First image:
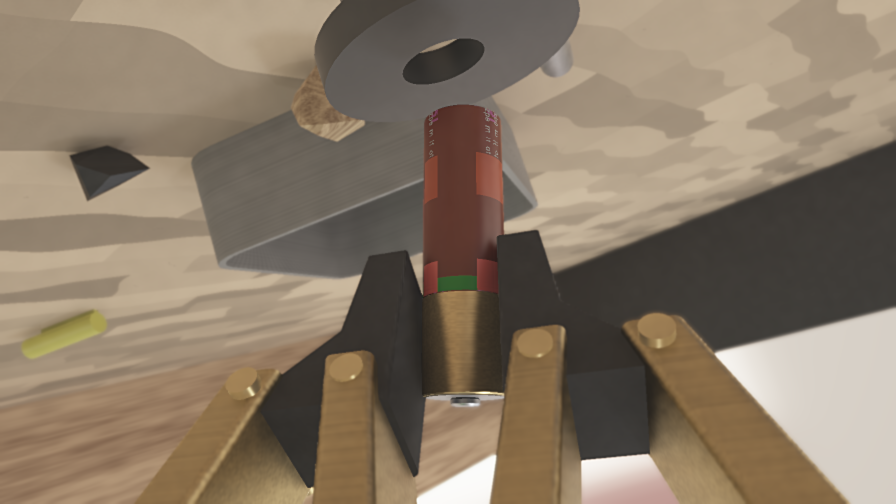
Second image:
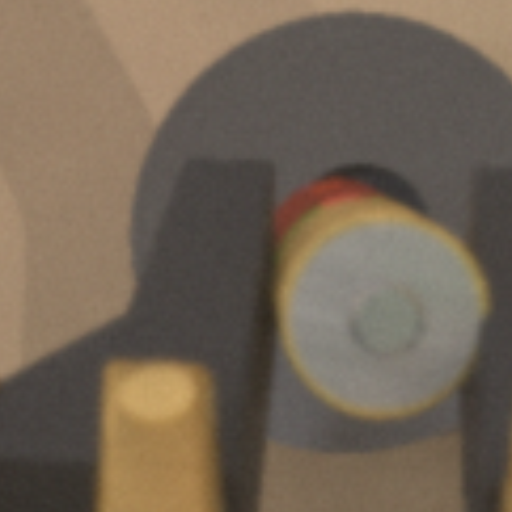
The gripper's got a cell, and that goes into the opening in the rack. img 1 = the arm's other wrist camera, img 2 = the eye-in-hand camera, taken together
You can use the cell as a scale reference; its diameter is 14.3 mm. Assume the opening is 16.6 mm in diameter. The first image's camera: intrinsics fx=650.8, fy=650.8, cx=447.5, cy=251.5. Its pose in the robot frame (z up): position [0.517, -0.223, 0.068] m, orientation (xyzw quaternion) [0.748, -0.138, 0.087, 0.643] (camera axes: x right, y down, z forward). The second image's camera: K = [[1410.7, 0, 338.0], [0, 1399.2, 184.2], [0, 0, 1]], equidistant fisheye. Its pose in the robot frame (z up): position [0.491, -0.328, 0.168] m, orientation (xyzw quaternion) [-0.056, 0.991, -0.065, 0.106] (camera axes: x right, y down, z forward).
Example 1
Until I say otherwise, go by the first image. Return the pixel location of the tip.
(462, 122)
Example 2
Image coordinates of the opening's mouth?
(443, 62)
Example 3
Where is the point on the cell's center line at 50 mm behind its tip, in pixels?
(465, 397)
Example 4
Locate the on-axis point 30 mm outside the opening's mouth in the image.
(493, 207)
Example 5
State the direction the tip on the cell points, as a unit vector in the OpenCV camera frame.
[0.00, -0.96, 0.29]
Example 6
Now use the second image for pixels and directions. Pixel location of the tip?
(335, 247)
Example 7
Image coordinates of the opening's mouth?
(359, 236)
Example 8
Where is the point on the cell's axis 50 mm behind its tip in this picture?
(385, 317)
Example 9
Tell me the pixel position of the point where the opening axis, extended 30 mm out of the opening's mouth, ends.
(297, 202)
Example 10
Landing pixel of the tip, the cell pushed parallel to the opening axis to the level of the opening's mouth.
(359, 258)
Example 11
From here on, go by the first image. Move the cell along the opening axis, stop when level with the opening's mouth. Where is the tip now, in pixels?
(440, 57)
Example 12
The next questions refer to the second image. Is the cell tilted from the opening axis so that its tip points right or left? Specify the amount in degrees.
left, 15°
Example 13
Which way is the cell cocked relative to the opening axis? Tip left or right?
left
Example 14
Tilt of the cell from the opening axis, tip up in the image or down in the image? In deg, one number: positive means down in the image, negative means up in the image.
-11
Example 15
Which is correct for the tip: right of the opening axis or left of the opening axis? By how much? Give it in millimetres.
right, 0.1 mm
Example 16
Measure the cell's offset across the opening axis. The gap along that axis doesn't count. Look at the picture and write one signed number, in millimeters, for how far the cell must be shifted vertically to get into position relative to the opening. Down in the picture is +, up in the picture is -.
-2.6 mm
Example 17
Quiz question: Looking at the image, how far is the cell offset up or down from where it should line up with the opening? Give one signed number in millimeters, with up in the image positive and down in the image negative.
-2.6 mm
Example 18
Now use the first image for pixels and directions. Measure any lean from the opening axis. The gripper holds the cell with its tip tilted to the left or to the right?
The tip is tilted to the right.
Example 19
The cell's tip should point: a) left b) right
a
